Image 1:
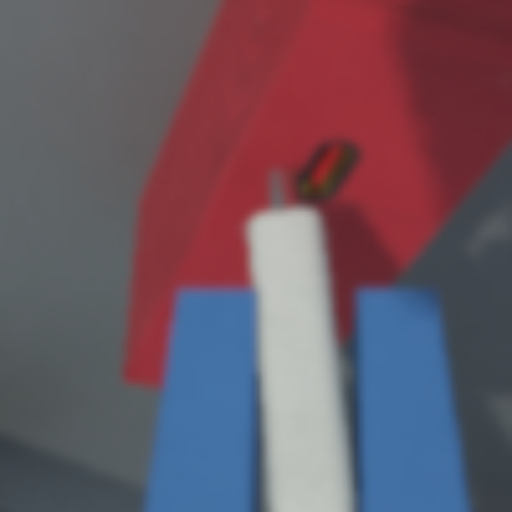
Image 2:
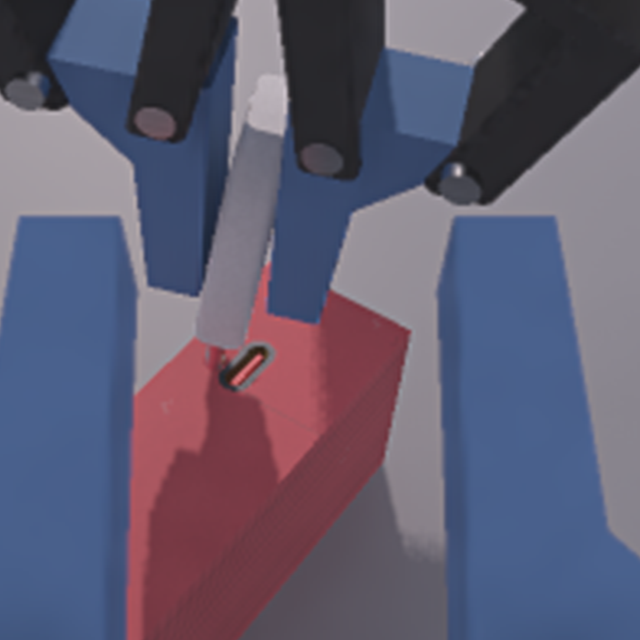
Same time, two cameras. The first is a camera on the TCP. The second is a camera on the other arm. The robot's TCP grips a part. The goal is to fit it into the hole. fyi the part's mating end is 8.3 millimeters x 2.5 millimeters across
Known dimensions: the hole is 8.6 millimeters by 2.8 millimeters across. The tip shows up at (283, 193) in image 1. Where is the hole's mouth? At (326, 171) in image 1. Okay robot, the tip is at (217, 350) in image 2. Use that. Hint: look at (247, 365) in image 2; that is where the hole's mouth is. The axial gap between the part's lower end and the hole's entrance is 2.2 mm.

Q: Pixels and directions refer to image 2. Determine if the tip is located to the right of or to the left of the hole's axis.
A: Left

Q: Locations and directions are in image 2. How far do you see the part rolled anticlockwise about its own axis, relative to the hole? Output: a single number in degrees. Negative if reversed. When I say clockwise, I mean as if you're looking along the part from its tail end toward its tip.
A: 24

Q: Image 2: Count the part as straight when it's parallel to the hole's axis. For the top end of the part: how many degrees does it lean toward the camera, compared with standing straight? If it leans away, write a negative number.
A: -2°

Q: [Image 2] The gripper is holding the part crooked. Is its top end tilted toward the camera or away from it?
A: away
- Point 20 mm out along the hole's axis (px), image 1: (326, 354)
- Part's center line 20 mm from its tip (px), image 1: (301, 372)
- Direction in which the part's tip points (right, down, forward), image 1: [-0.09, -0.86, 0.51]
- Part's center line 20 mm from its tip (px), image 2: (243, 237)
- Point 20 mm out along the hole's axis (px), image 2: (258, 256)
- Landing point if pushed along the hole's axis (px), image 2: (216, 361)
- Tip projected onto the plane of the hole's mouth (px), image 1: (284, 174)

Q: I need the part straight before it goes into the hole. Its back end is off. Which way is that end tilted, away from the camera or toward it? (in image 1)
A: Toward the camera.
